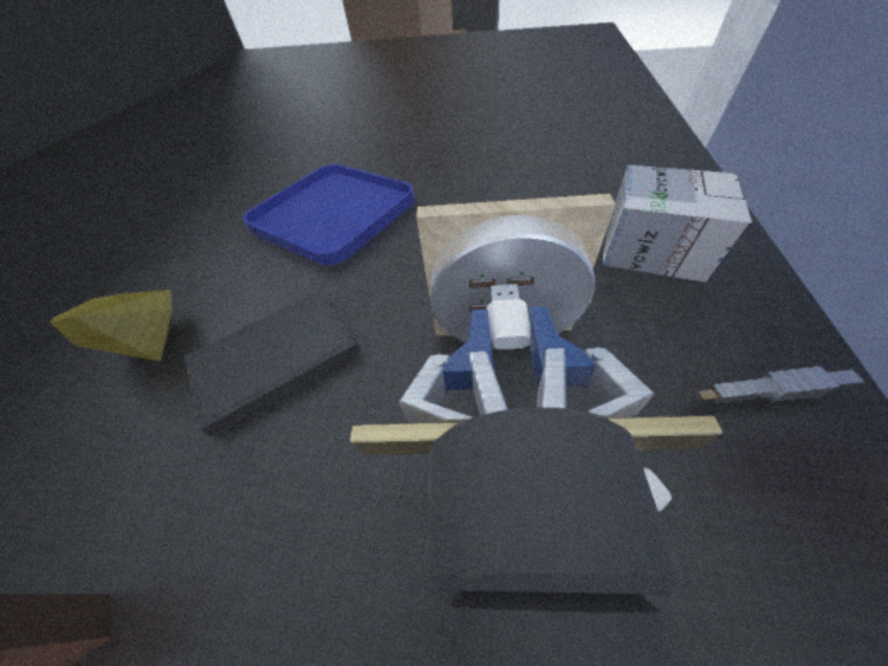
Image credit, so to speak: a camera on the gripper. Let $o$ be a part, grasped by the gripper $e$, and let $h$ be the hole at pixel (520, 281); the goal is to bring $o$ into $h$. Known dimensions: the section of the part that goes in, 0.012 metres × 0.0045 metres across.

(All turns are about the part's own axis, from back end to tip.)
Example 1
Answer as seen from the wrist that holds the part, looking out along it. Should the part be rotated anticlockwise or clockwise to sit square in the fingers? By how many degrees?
0°
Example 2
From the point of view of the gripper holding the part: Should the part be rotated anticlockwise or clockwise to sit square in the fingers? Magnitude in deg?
0°
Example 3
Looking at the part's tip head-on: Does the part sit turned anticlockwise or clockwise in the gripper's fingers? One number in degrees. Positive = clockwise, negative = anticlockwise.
0
